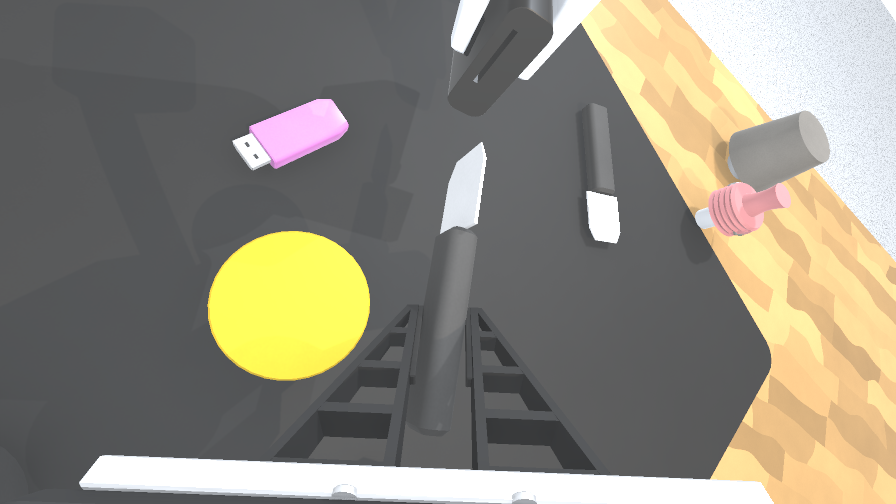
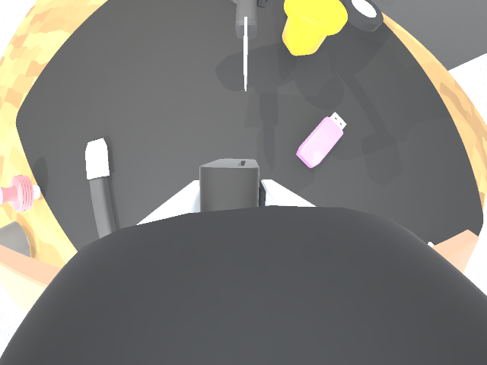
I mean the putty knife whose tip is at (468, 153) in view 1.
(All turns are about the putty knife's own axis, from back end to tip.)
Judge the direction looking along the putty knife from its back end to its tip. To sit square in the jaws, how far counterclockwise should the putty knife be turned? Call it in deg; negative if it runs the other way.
27
